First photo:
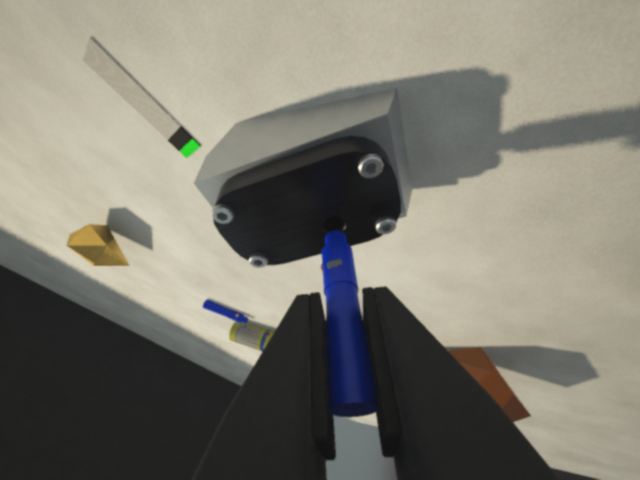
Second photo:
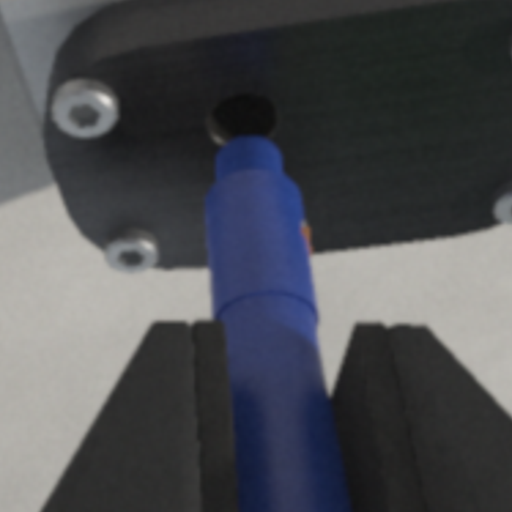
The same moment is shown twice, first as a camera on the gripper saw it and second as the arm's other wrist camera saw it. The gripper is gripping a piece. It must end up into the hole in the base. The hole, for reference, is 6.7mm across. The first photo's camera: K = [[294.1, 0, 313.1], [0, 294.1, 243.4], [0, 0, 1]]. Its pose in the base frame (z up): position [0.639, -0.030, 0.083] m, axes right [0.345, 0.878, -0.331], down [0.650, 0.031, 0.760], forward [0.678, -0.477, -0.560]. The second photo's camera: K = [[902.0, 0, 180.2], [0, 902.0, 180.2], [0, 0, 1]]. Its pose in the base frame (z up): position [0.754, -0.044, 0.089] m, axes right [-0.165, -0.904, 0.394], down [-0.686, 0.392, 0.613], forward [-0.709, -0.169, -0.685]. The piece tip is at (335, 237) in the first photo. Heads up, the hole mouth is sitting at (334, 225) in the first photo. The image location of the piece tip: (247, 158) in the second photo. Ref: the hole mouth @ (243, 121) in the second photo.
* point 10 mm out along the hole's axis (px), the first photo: (336, 250)
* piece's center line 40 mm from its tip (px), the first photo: (351, 388)
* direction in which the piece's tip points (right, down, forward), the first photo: [-0.02, -0.72, 0.70]
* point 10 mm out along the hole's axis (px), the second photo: (252, 197)
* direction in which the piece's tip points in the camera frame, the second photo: [-0.02, -0.72, 0.70]
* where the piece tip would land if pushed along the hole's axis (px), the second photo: (243, 121)
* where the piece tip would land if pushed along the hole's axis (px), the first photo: (334, 225)

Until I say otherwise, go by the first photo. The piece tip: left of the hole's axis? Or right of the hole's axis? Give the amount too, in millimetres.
0.0 mm

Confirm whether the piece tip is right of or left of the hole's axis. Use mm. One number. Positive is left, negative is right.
0.0
